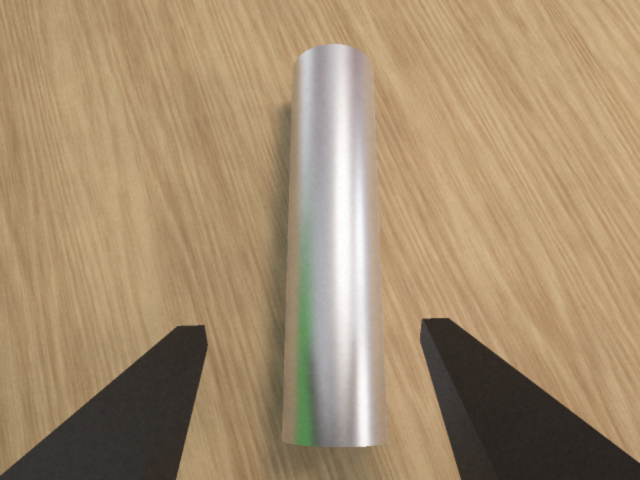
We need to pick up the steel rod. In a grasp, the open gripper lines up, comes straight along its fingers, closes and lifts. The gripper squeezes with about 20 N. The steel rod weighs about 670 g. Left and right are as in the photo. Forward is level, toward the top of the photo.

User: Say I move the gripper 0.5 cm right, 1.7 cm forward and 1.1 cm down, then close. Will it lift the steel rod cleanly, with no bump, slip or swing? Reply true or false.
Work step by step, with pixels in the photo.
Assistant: Open fingertips: (237, 276) and (423, 271)
Their height above the table: 3.1 cm
Way in: clear.
The fingers overlap it by 0.1 cm from their tips.
They meet a corner or a slope.
That's too steep for friction to hold.
Answer: false
